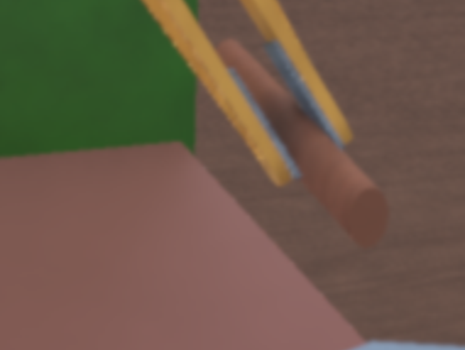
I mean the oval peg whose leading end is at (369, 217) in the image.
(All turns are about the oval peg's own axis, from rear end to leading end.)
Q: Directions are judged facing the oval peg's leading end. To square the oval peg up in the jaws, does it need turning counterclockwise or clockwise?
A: Counterclockwise
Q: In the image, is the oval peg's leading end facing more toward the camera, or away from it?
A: Toward
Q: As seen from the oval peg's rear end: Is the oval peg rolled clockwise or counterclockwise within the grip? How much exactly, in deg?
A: 17.1 deg counterclockwise
